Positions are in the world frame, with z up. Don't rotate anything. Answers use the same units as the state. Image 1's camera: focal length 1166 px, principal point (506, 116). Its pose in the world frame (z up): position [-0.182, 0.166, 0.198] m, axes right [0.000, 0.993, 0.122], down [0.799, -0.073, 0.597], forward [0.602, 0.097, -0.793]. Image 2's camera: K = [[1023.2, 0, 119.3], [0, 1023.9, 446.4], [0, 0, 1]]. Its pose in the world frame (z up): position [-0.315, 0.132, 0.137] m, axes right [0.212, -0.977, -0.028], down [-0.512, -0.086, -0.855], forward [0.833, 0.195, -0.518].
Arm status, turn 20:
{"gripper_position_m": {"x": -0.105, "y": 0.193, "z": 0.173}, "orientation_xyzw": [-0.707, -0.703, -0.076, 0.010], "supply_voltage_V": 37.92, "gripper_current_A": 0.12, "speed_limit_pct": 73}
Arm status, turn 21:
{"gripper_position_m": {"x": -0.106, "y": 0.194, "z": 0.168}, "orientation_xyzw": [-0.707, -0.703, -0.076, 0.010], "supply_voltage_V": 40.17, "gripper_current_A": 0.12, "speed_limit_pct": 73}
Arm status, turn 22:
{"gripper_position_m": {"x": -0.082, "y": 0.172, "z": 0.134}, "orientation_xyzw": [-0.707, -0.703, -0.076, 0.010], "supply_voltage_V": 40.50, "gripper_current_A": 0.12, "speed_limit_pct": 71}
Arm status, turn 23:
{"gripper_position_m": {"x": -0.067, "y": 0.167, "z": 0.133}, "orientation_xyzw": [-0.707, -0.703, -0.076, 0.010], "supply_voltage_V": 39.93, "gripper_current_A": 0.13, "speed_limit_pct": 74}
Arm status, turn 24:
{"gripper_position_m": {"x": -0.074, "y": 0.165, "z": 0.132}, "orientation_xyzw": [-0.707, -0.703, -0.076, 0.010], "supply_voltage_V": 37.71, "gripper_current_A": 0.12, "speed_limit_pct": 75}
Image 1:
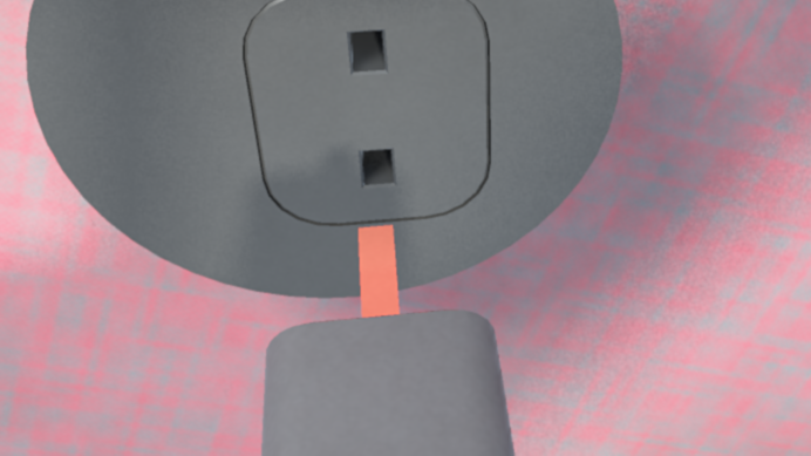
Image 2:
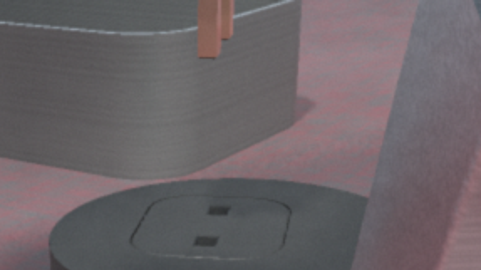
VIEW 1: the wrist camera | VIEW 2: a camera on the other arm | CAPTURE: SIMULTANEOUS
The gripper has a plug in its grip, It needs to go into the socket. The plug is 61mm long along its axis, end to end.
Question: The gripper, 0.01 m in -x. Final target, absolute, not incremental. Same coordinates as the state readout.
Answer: {"x": -0.084, "y": 0.165, "z": 0.132}

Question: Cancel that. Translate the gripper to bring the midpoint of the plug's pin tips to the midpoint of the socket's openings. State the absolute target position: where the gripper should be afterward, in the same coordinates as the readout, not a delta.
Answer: {"x": -0.074, "y": 0.165, "z": 0.091}

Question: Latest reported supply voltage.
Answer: 37.71 V
